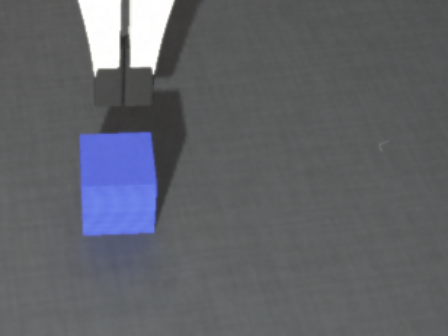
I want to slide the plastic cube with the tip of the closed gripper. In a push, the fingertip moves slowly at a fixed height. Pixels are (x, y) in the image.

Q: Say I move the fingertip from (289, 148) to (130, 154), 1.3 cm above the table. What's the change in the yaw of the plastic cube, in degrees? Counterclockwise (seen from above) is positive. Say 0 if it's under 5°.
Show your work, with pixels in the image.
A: In the image, it goes mostly left.
The center of mass is at (116, 183). Projected to the push's height, it's at (117, 178).
The push's line passes above the center of mass.
Pushing left, above the center of mass, turns it counterclockwise.
Answer: 40
